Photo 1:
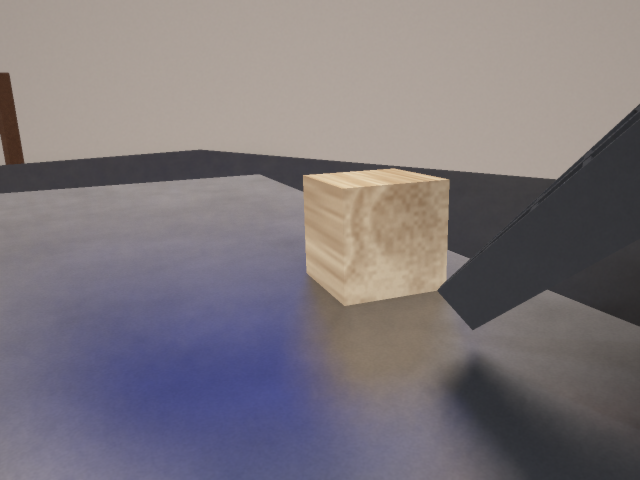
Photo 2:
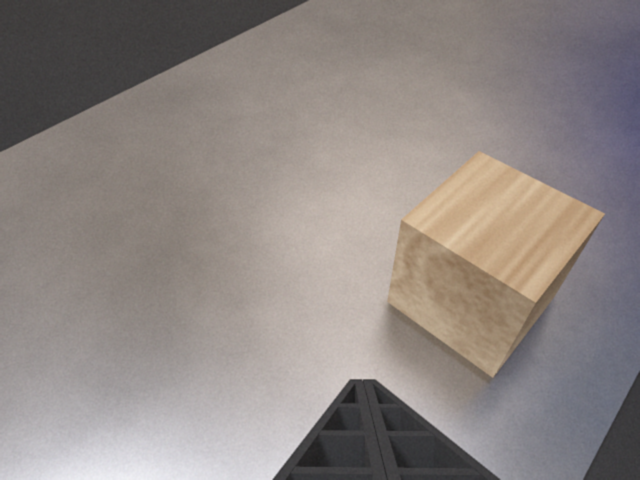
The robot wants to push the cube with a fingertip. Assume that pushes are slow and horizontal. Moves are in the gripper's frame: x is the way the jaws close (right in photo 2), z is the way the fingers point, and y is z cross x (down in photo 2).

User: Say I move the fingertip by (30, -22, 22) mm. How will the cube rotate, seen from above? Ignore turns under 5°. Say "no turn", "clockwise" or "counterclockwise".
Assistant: no turn
